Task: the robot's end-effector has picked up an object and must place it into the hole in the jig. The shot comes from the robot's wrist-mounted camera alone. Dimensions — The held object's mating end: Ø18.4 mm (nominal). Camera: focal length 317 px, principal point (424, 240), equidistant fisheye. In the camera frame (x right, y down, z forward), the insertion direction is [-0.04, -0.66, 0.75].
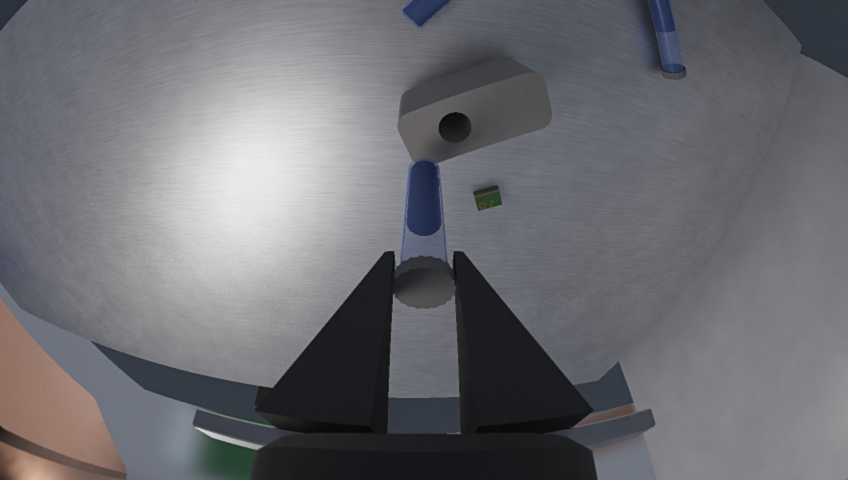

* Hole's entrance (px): (455, 127)
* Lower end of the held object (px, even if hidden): (423, 171)
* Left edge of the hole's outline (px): (438, 130)
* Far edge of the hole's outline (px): (457, 142)
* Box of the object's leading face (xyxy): [409, 158, 438, 183]
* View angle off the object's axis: 28.3°
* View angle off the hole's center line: 22.2°
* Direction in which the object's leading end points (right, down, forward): [0.00, -0.65, 0.76]
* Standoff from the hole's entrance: 10.8 mm
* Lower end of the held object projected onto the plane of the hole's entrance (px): (423, 162)
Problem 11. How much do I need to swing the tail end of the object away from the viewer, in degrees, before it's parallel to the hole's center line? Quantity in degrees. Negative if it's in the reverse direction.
0.9
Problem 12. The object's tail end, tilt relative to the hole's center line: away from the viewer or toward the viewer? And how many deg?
Toward, 0.9°
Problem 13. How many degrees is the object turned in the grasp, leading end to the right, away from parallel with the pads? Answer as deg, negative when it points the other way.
0.0
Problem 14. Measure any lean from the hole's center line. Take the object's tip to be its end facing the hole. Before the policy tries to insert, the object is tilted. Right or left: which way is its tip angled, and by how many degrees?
Right, 2.0 degrees
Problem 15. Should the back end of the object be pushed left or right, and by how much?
Right, 2.0°
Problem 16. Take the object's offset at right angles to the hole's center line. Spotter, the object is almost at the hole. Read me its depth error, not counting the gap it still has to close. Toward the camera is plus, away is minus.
-18.5 mm
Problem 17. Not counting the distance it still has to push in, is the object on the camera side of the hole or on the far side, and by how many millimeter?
On the far side, 18.5 mm.
